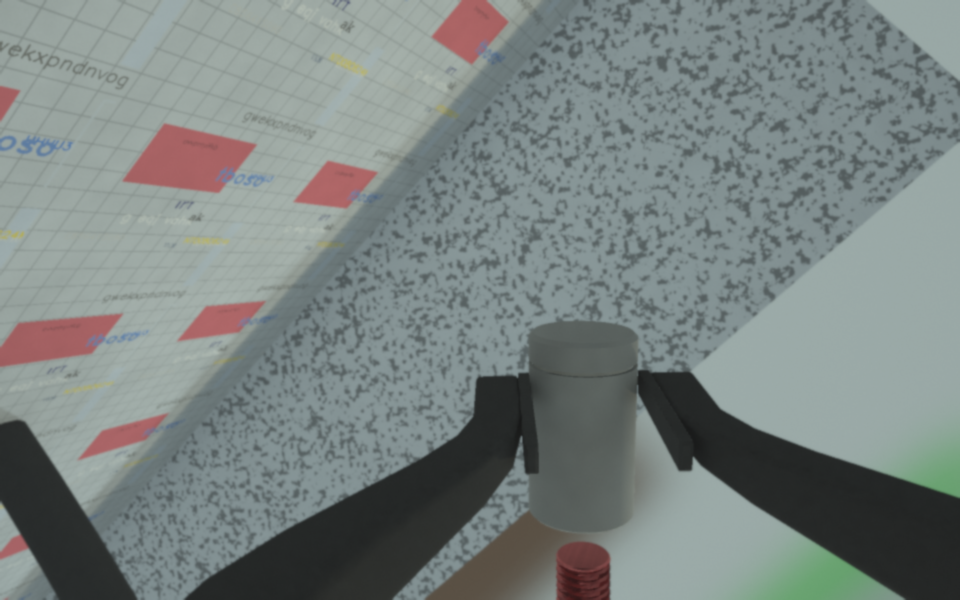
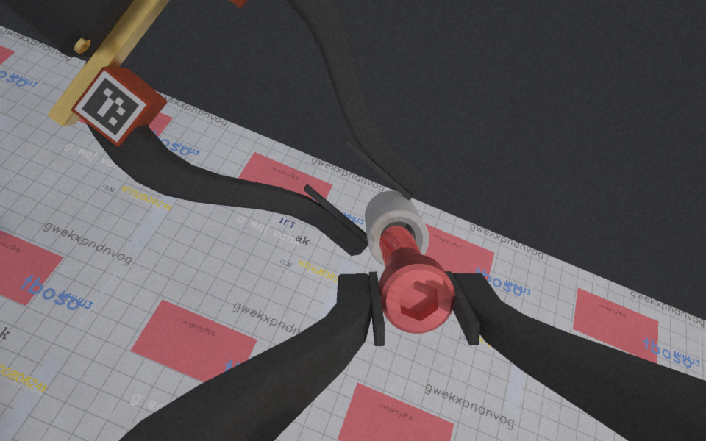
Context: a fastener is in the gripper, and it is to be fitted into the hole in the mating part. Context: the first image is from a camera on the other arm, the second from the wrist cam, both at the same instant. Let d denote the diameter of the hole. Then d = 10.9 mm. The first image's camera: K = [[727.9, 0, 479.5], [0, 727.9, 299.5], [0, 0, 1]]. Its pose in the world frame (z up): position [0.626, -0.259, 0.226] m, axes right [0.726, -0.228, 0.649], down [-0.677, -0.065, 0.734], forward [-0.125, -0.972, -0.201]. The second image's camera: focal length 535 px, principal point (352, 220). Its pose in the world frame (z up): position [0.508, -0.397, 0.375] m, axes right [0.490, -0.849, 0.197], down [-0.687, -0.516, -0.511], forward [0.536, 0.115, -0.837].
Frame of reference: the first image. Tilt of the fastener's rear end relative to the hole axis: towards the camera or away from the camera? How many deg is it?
Away, 0.4°

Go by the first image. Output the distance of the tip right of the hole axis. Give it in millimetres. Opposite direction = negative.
0.5

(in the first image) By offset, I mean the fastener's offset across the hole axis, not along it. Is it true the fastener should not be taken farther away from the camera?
No

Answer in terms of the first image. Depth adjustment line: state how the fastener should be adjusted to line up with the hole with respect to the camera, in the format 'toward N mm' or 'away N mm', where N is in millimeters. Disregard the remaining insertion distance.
away 2.1 mm

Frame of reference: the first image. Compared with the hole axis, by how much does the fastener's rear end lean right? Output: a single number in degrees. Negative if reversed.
0.9
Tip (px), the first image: (583, 554)
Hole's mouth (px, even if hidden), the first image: (580, 509)
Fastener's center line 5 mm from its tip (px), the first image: (583, 579)
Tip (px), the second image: (396, 242)
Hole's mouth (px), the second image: (398, 240)
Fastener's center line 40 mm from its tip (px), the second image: (415, 291)
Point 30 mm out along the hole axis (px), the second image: (409, 273)
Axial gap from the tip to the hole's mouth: 7.6 mm
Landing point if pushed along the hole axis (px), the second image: (394, 235)
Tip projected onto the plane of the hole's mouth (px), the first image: (583, 514)

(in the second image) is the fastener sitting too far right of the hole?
no

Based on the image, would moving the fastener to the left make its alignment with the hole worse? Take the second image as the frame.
Yes
